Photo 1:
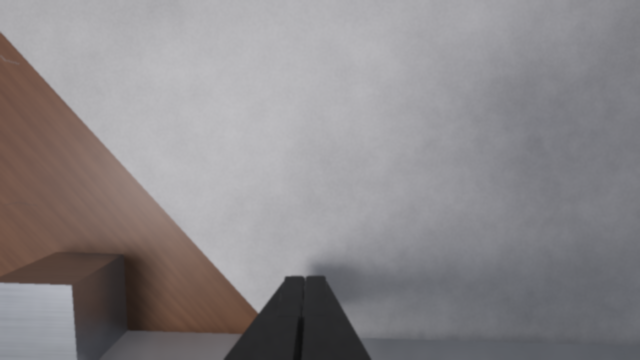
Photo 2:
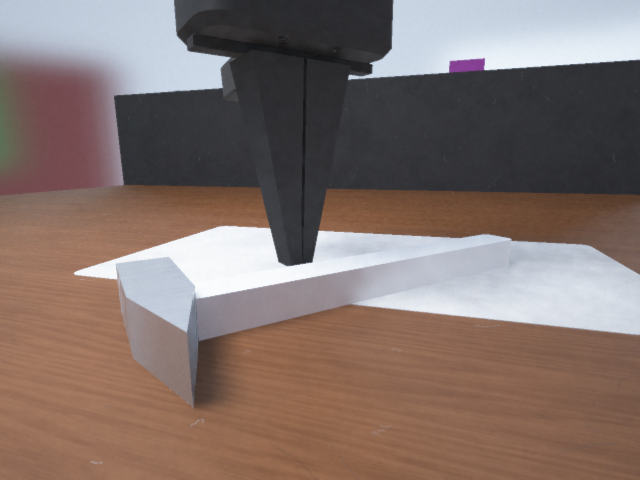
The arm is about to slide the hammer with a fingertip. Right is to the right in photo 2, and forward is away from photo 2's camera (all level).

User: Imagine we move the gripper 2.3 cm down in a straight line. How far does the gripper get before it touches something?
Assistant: About 1.4 cm
